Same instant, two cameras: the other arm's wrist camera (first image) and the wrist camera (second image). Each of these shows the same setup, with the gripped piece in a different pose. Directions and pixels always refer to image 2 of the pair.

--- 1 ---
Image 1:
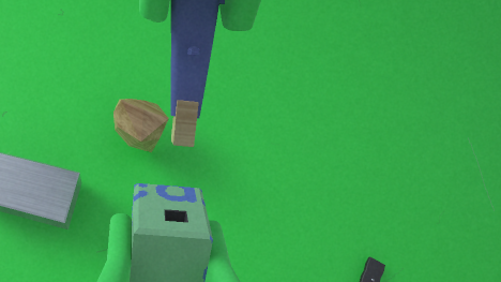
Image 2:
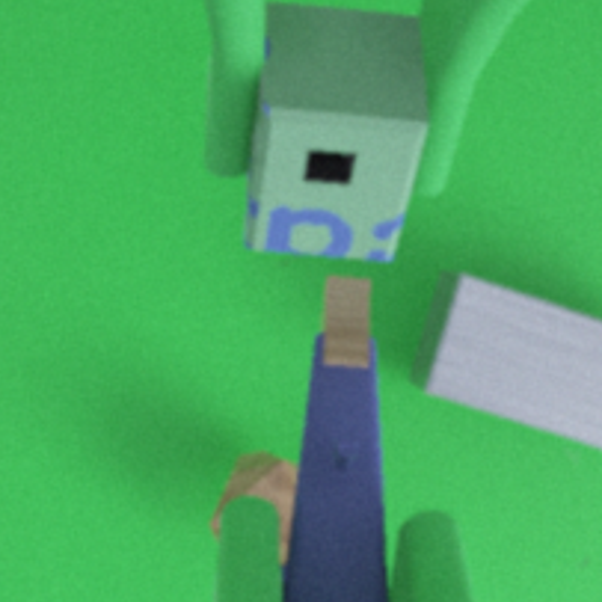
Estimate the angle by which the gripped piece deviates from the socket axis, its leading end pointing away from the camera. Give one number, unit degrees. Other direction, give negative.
-10
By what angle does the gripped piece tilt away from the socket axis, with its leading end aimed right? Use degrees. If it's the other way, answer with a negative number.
2
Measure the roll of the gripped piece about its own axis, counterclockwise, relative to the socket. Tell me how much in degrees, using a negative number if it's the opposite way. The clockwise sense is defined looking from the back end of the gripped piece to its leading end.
2
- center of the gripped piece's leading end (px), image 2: x=346, y=286
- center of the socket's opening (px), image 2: x=329, y=167
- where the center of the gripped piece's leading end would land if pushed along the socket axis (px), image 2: x=342, y=149

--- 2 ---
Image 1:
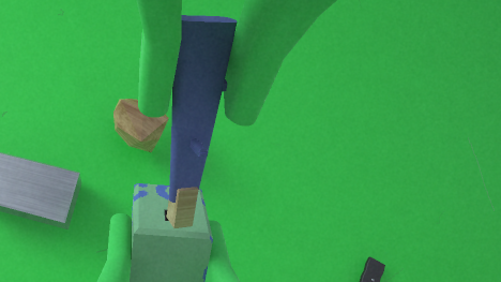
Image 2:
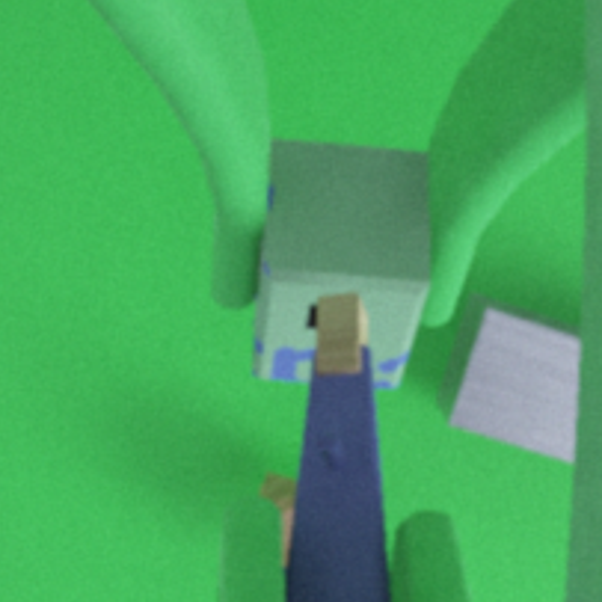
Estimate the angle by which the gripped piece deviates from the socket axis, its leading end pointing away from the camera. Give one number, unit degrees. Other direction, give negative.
5
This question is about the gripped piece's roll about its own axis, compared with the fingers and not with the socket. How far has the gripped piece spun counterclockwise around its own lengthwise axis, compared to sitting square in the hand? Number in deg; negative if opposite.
19
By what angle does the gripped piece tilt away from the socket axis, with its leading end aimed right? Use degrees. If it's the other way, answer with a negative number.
0
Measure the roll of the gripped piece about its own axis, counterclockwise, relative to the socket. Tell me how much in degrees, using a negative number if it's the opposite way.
19
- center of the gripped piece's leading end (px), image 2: x=342, y=305
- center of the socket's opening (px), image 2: x=331, y=318
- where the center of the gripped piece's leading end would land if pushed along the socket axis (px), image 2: x=343, y=276

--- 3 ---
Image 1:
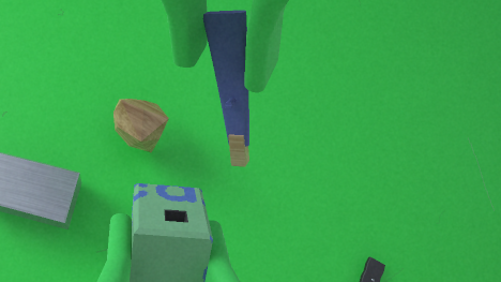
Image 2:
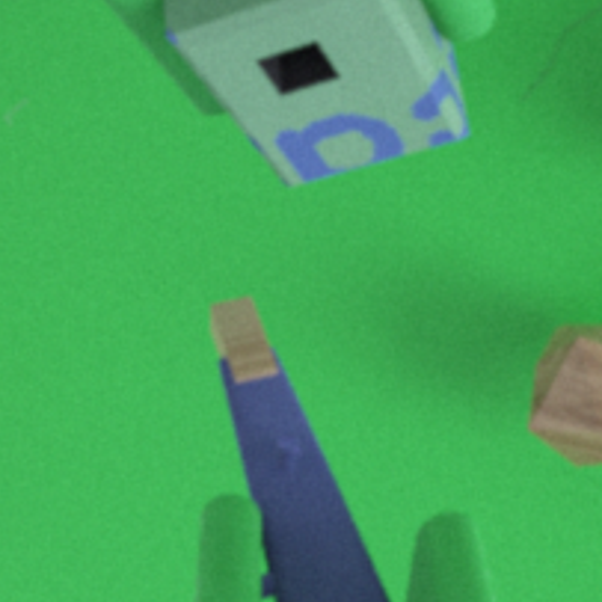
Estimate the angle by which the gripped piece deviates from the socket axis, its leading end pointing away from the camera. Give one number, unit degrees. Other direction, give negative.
5
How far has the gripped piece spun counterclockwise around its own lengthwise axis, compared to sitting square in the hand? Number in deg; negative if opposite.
2
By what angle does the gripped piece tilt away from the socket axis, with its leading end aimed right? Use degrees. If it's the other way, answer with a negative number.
-13
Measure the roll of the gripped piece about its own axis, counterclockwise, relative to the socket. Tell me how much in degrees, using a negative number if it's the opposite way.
-26
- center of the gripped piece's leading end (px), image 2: x=230, y=311
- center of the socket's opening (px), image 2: x=298, y=69
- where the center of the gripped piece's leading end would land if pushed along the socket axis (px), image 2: x=229, y=304
